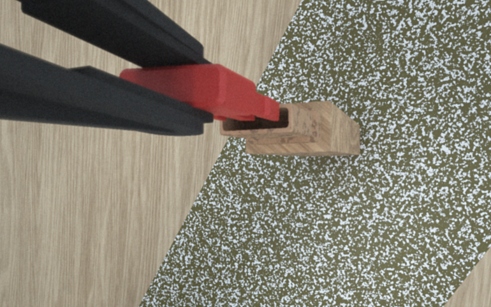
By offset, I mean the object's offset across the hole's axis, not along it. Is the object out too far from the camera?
Yes
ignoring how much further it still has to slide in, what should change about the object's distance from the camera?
make it closer
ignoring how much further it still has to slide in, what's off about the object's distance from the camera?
it's too far
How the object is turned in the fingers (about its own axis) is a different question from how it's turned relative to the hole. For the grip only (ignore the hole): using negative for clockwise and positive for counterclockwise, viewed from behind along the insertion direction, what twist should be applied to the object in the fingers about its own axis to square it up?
3.2°
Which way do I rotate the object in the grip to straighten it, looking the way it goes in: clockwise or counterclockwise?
counterclockwise
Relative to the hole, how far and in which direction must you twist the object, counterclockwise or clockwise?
Twist it 3.2° counterclockwise.
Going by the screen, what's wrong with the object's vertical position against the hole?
It's high
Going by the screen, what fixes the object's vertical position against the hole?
Bring it lower
